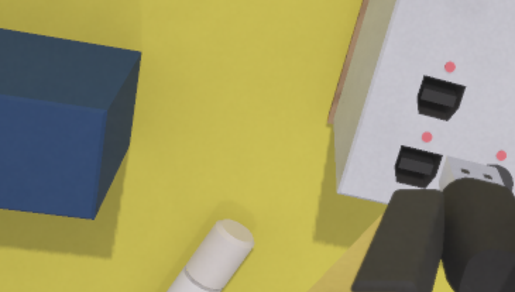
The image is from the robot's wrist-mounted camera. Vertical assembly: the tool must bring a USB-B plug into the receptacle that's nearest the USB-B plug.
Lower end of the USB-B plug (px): [464, 182]
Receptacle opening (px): [439, 99]
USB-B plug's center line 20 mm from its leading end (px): [482, 235]
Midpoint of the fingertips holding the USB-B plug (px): [491, 218]
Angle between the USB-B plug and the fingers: 12°
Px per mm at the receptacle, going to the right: 5.4
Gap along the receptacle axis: 34.4 mm
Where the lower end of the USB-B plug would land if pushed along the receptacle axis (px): [438, 108]
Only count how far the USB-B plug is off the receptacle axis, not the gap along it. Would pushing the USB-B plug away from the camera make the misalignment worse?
Yes
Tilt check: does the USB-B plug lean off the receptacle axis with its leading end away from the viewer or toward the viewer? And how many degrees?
3° away
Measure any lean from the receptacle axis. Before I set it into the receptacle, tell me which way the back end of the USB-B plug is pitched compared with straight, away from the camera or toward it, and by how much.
Toward the camera by 3°
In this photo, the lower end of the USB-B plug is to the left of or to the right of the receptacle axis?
Left
